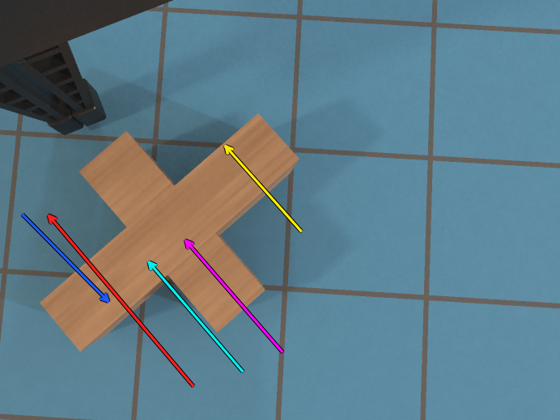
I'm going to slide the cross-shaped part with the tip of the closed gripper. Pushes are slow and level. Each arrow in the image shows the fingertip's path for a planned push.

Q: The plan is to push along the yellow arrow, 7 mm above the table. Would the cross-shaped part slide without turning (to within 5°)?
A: No
